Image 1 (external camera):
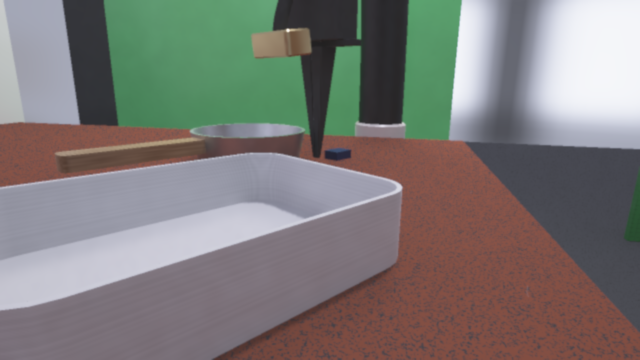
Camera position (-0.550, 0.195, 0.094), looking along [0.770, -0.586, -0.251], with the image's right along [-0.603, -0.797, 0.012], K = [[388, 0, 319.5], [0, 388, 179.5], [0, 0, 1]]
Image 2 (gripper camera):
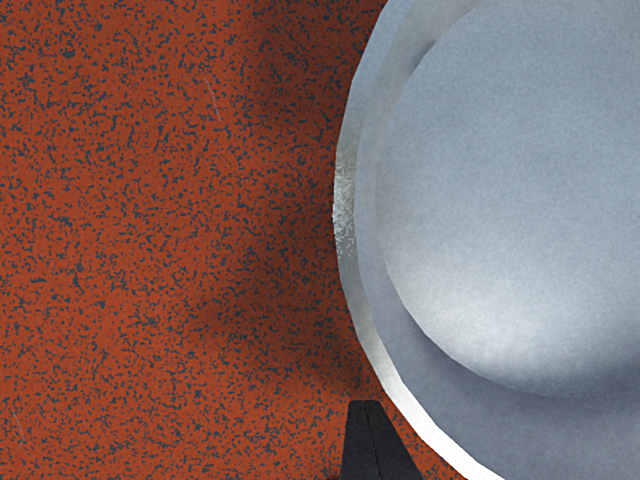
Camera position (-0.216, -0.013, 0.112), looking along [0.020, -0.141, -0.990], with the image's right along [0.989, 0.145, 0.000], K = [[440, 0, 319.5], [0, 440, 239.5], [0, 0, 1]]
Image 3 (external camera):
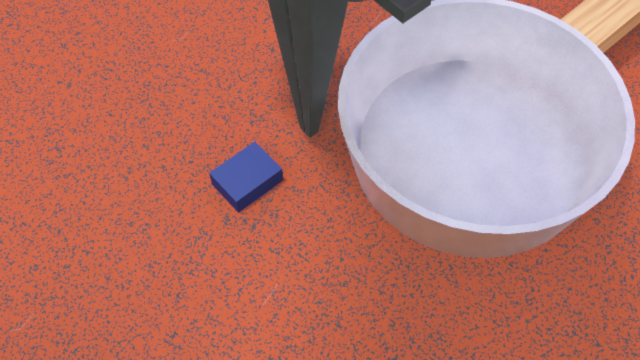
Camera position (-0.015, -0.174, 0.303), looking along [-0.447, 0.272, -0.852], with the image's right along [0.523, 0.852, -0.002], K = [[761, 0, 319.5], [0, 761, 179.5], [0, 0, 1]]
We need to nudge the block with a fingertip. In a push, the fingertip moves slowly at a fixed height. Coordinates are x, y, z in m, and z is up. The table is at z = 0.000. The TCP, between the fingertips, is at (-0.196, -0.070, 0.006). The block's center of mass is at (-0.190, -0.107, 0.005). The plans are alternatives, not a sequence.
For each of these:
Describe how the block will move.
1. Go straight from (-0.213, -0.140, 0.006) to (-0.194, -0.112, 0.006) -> It slides, and turns counterclockwise by about 15° (seen from above).
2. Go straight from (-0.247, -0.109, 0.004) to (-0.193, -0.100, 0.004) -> It slides, and turns clockwise by about 30° (seen from above).
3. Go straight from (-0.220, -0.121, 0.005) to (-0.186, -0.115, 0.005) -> It slides, and turns counterclockwise by about 45° (seen from above).
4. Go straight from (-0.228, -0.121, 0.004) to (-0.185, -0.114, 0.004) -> It slides, and turns counterclockwise by about 50° (seen from above).
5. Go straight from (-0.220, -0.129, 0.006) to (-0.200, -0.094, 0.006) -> It slides, and turns clockwise by about 20° (seen from above).
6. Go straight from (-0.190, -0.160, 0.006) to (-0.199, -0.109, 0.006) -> It slides, and turns clockwise by about 25° (seen from above).
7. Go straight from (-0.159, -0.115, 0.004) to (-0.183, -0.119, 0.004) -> It slides, and turns clockwise by about 25° (seen from above).
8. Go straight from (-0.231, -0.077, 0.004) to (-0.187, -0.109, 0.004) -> It slides, and turns clockwise by about 20° (seen from above).
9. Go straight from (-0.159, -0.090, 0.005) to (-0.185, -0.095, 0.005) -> It slides, and turns counterclockwise by about 20° (seen from above).
